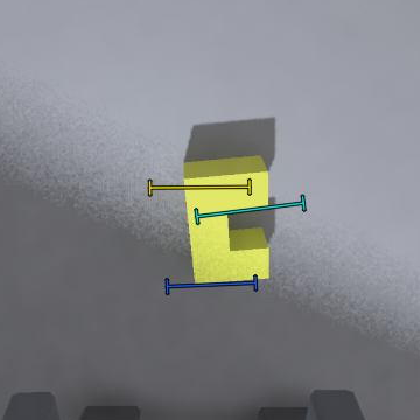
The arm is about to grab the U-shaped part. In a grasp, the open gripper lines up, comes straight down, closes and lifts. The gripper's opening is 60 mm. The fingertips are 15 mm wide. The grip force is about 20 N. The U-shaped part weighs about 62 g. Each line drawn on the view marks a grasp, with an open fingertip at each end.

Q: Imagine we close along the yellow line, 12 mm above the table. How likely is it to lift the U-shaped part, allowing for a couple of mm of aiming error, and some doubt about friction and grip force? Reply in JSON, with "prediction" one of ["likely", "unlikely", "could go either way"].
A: {"prediction": "unlikely"}
